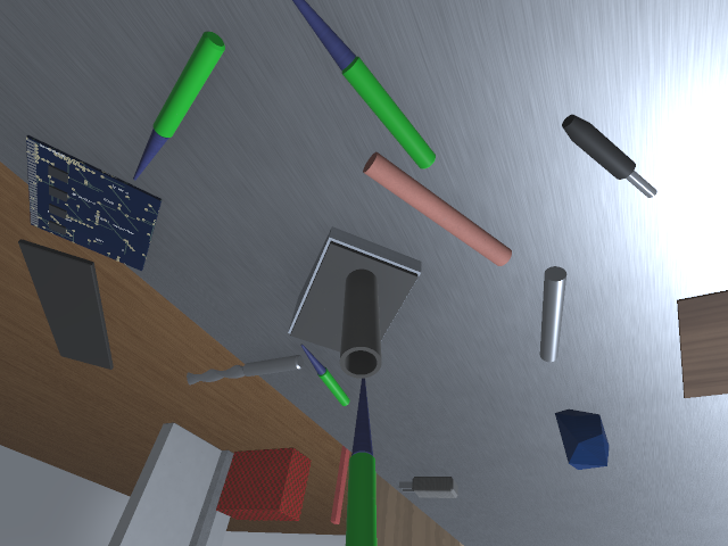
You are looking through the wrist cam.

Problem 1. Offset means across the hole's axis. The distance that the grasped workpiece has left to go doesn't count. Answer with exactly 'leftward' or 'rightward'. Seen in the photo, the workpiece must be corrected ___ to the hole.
leftward
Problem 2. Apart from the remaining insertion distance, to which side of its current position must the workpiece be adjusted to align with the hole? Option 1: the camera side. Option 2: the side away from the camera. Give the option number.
1
